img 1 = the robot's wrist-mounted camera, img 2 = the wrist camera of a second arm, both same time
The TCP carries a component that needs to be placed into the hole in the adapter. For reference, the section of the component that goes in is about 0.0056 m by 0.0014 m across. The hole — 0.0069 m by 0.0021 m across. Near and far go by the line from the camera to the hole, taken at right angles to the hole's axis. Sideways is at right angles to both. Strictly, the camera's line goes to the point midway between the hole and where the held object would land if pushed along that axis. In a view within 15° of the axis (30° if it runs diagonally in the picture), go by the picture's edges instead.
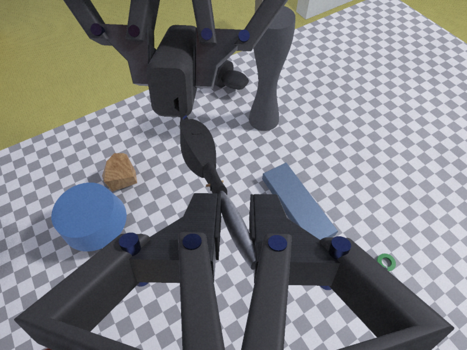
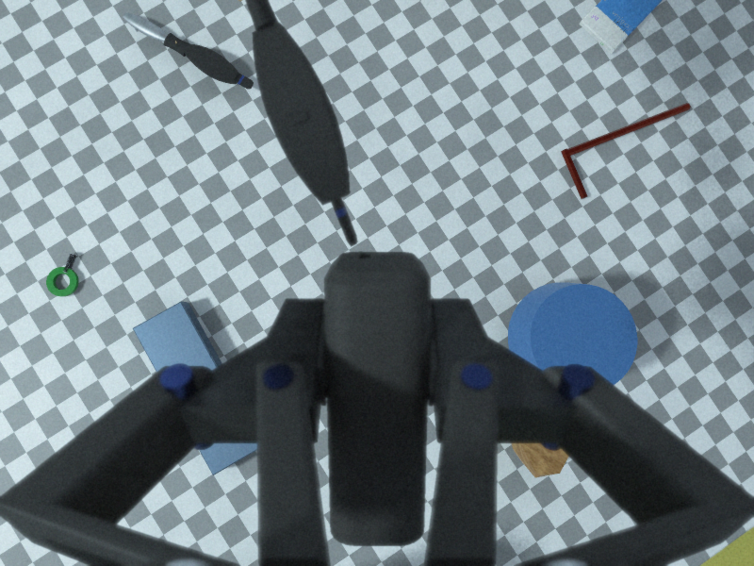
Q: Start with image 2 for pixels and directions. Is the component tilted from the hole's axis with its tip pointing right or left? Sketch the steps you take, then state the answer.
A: Tip at [354, 243]
30 mm back along its center line: [292, 88]
If it were straight, that would be at [353, 76]
The difference has a component of 61.0 px left
At about 5.61 px/mm, that's 61.0 / 5.61 = 10.9 mm
Its rear end leans asin(10.9 / 30) = 21° that way, so its tip points right
So: Right
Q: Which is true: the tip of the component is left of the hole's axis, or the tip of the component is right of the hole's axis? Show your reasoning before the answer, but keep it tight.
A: Tip at [354, 243], hole at [364, 256]
Gap along the axis ≈ 1.8 mm
Pushed straight in, it lands at [354, 252]
Its miss has a component of 10.0 px left
Scale that way ≈ 5.26 px/mm
Offset = 10.0 / 5.26 = 1.9 mm
So: Left
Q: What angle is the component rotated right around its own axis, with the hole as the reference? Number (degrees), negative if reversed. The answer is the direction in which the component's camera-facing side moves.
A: -4
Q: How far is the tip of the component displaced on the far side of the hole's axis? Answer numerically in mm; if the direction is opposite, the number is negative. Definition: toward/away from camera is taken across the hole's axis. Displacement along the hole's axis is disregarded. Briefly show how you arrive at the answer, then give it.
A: Image 2: tip at [354, 243], hole at [364, 256]
Image 1: tip at [181, 114], hole at [176, 104]
Let g be the gap along the axis, d the offset away from image 2's camera, and s the offset to the right in image 2
s ≈ -1.9 mm
In image 2 it looks 2.3 mm out along the axis: 0.99 g + 0.16 d = 2.3
In image 1 it looks 3.2 mm out along the axis: 0.5 g + 0.8 d + 0.33 s = 3.2
Solving: g = 1.7 mm, d = 3.7 mm
So: 3.7
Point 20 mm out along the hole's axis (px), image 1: [168, 130]
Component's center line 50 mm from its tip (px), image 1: [218, 190]
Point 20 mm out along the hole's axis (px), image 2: [364, 144]
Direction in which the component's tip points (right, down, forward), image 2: [0.36, 0.90, 0.24]
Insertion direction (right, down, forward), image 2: [0.00, 0.97, 0.24]
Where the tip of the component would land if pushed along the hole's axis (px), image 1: [181, 112]
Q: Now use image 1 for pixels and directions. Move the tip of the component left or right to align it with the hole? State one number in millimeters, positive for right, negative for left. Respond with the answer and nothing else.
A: -3.1
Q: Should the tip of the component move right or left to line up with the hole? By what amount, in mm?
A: Left, 3.1 mm
